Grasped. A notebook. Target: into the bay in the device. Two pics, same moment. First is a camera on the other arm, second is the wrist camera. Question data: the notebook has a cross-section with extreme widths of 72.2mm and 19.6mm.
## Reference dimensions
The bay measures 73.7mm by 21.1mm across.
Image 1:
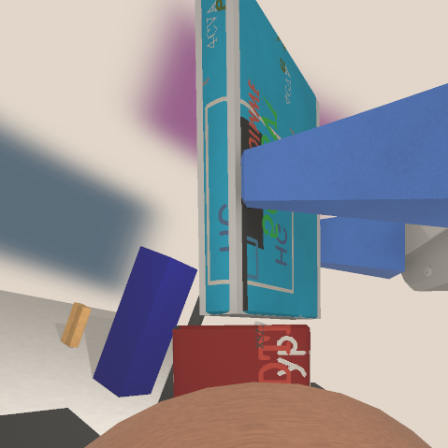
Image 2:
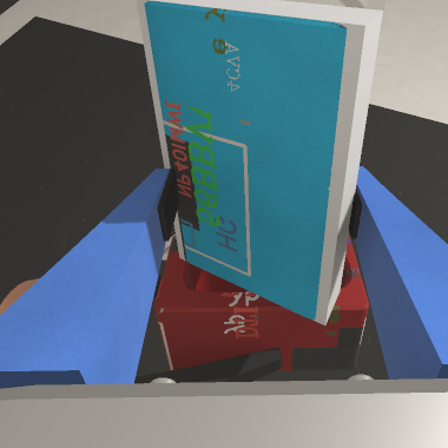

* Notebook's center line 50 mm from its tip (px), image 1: (269, 206)
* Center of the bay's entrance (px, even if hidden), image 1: (259, 326)
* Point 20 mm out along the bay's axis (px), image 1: (259, 284)
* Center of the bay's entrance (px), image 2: (267, 268)
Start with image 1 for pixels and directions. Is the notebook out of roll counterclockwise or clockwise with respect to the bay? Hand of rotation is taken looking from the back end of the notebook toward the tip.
Clockwise
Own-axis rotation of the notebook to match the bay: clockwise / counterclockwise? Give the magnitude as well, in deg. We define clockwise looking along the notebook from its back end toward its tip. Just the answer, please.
Counterclockwise, 29°
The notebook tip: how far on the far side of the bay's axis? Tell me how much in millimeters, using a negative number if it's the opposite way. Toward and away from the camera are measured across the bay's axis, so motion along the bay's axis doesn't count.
-6.1
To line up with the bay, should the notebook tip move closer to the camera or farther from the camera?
Farther
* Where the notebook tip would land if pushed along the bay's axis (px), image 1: (271, 326)
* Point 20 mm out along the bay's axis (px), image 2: (267, 237)
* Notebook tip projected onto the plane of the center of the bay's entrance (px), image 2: (255, 279)
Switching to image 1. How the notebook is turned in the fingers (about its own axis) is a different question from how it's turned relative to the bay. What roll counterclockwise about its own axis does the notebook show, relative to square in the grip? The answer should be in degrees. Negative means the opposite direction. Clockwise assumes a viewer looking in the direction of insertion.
-29
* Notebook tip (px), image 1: (271, 317)
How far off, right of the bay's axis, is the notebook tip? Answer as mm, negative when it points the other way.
5.2
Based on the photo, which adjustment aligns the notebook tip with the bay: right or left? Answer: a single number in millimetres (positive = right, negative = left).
-5.2
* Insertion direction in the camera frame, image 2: [0.01, 0.86, 0.51]
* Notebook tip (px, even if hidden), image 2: (254, 273)
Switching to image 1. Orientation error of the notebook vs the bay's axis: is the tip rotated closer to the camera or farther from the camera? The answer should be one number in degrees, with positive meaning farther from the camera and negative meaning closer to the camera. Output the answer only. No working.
0
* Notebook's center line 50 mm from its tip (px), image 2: (252, 183)
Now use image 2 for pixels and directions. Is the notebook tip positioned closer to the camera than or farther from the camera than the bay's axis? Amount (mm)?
Closer, 5.7 mm
